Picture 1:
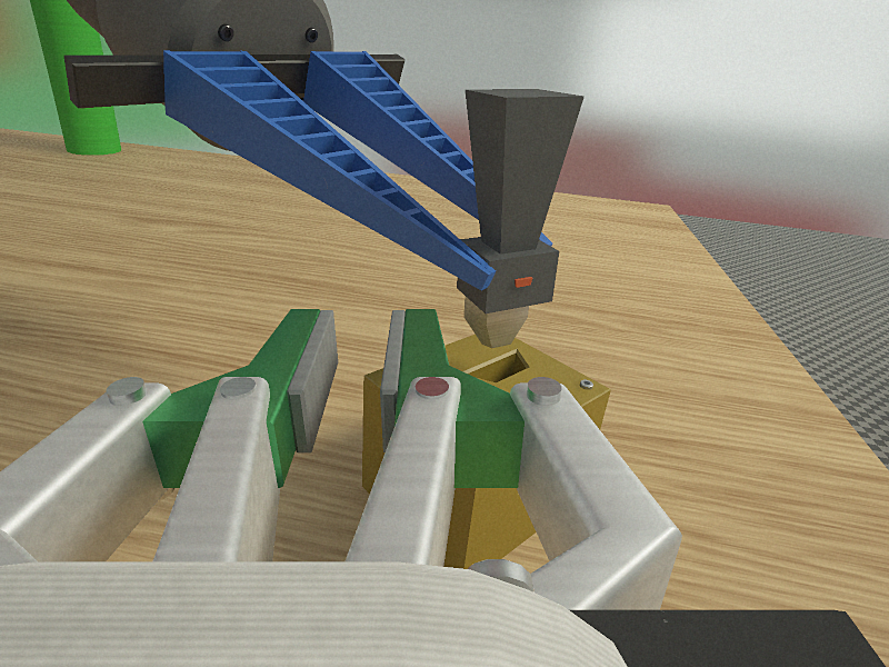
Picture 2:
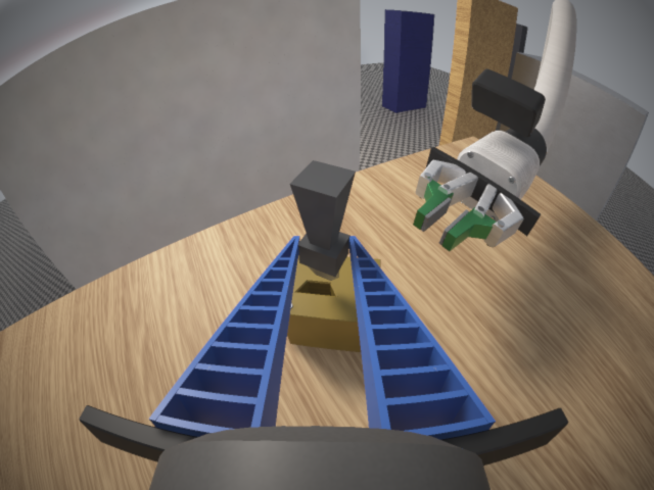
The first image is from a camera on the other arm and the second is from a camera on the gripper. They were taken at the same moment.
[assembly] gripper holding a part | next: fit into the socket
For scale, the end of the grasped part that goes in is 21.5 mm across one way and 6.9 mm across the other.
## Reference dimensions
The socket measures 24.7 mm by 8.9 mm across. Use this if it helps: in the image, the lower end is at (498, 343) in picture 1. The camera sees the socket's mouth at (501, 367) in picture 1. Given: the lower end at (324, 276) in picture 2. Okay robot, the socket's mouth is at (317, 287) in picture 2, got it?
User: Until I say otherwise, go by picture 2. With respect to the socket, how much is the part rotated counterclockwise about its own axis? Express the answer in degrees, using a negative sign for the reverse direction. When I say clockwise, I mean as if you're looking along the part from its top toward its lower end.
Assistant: -17
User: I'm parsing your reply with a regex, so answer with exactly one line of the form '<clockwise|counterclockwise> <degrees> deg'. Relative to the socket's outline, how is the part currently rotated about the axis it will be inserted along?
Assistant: clockwise 17 deg
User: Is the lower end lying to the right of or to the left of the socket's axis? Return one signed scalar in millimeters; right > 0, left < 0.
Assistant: +5.1
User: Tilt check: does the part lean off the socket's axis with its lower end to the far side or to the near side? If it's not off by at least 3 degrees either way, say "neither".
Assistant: neither
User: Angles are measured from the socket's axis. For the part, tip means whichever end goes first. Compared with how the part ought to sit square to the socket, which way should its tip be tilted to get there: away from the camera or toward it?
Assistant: Toward it
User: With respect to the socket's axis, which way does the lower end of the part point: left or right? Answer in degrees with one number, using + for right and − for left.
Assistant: -2
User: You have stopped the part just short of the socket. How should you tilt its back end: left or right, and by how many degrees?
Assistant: Left, 2°
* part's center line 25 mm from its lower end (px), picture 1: (506, 267)
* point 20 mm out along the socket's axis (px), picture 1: (509, 311)
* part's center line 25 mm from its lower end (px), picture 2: (324, 248)
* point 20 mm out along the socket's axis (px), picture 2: (314, 267)
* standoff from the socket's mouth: 11.0 mm
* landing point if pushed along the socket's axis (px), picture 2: (325, 286)
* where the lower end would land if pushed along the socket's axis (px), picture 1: (494, 374)
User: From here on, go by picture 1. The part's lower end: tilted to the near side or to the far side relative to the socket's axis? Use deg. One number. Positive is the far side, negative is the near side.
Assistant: +1
